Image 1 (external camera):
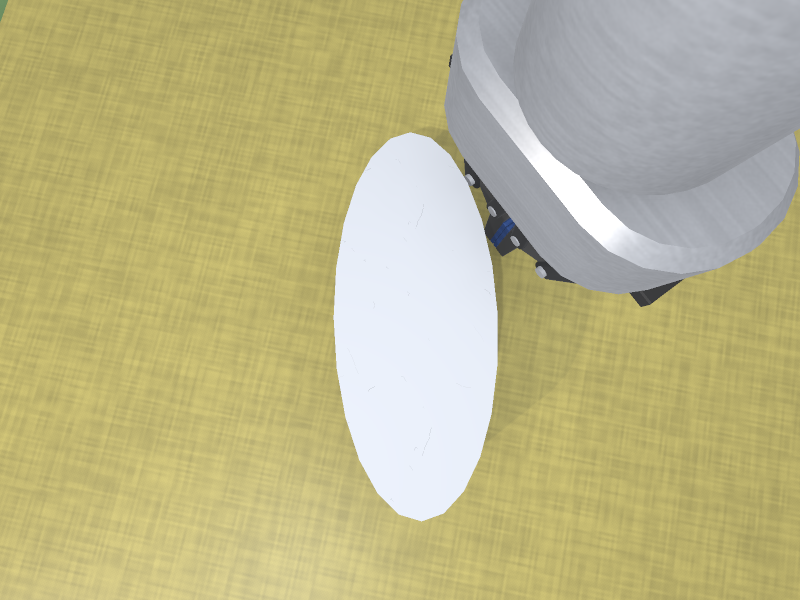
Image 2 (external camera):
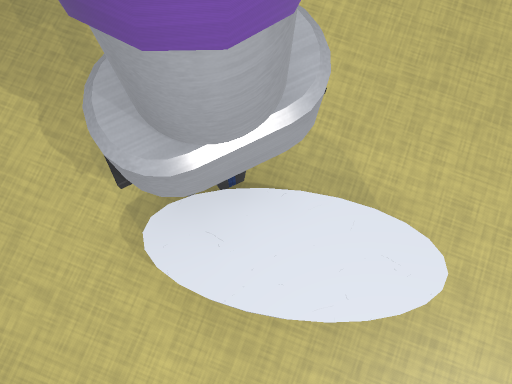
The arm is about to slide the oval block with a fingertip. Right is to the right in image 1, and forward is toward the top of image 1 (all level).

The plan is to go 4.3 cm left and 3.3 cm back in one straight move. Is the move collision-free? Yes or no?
No
